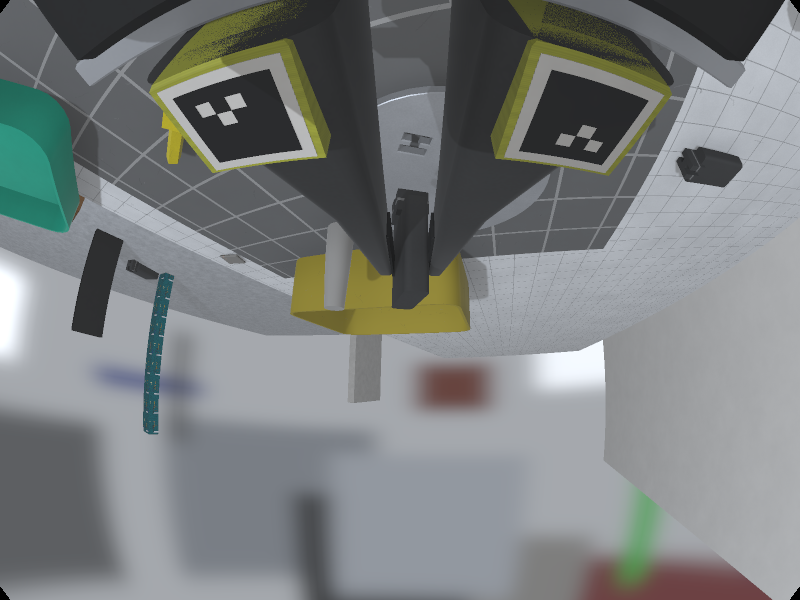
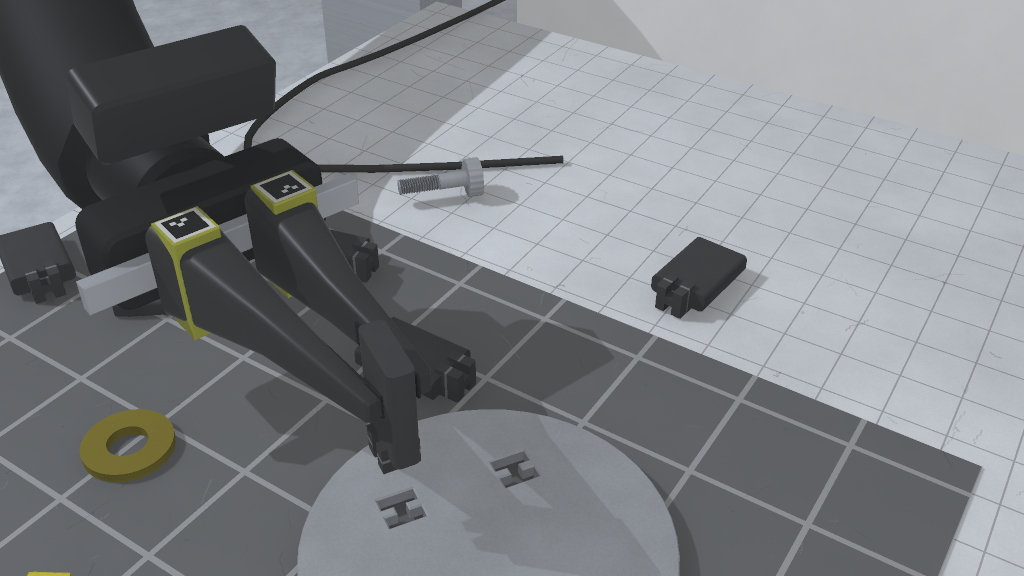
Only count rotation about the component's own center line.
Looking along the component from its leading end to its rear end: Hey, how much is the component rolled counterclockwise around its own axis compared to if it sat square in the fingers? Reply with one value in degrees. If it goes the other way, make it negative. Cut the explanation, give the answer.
13.7

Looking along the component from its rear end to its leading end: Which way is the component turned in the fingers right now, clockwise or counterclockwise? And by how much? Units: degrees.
Clockwise, 13.7°
